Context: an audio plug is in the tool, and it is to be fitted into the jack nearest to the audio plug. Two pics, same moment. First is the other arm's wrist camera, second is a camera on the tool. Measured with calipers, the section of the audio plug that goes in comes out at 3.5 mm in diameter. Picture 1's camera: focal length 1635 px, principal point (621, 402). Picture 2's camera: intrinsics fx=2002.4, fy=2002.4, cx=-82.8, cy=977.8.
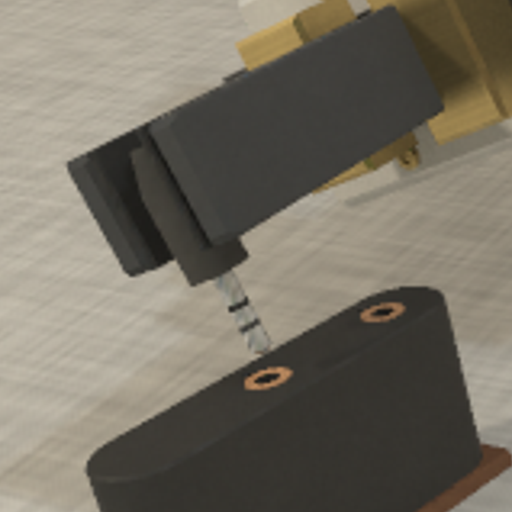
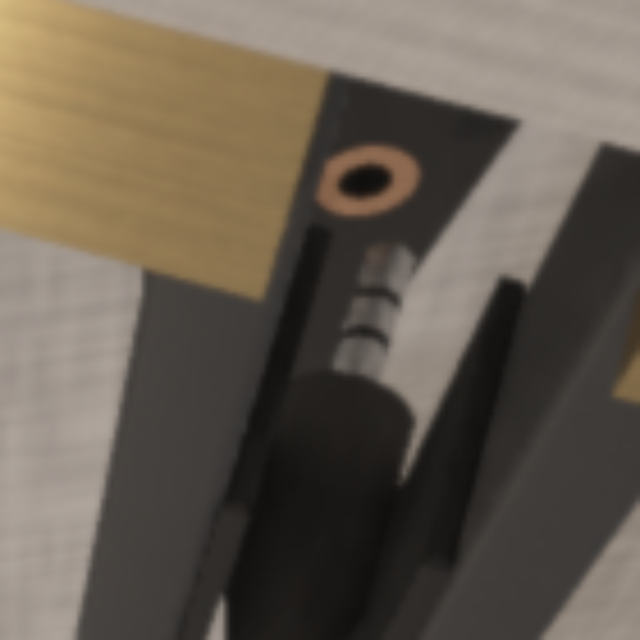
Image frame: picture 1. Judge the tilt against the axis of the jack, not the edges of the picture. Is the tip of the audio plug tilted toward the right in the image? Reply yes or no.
yes
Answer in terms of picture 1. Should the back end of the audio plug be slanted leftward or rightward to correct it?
It should be slanted rightward.
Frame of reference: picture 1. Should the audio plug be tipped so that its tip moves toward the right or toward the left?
Its tip should move toward the left.
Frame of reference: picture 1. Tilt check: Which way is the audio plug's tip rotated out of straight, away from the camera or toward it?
The tip is rotated 12° toward the camera.
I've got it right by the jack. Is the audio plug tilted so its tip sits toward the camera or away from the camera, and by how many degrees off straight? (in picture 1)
Tip toward the camera, 12°
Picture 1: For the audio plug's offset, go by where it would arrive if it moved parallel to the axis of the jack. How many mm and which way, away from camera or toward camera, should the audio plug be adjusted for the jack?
2.0 mm away from the camera.
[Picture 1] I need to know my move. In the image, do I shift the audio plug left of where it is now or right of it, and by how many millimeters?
Left of it, 0.6 mm
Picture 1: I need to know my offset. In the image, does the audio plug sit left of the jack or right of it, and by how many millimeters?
Right of it, 0.6 mm
